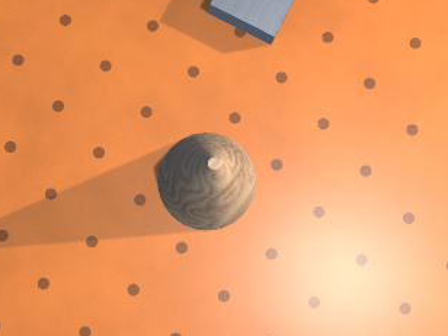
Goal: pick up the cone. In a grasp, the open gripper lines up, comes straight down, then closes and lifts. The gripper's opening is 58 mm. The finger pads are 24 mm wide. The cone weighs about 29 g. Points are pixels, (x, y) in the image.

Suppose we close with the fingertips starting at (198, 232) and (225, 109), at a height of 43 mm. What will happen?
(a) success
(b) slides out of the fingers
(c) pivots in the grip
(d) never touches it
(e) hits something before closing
a
